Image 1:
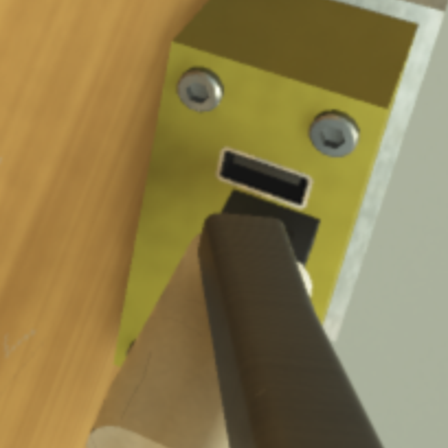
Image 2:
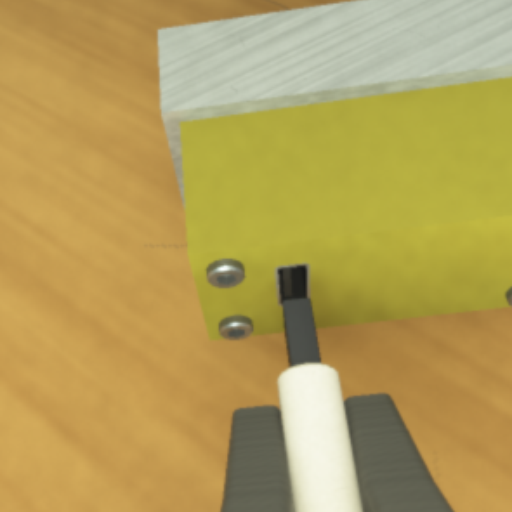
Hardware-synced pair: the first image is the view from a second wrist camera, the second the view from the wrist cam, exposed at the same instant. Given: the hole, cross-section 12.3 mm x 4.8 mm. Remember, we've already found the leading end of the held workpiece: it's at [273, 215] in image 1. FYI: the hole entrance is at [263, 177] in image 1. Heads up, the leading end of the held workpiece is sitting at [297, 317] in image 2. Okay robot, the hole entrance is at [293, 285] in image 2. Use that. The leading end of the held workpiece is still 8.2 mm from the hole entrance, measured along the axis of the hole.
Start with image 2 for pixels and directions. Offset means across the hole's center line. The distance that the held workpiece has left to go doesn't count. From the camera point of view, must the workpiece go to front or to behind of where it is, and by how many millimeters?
To behind, 3.6 mm

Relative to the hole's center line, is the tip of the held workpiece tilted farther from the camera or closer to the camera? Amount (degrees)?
1° farther
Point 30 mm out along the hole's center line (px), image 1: [193, 307]
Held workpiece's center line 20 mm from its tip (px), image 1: [231, 309]
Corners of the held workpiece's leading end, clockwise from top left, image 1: [233, 187], [321, 218], [313, 244], [227, 213]
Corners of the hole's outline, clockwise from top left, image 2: [277, 267], [306, 264], [307, 301], [280, 304]
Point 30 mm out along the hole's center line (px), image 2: [320, 456]
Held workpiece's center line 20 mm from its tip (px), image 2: [315, 435]
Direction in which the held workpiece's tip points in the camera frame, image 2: [-0.05, -0.79, 0.61]
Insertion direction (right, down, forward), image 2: [-0.05, -0.80, 0.60]
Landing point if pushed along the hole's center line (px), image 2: [290, 274]
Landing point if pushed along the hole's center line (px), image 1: [288, 184]
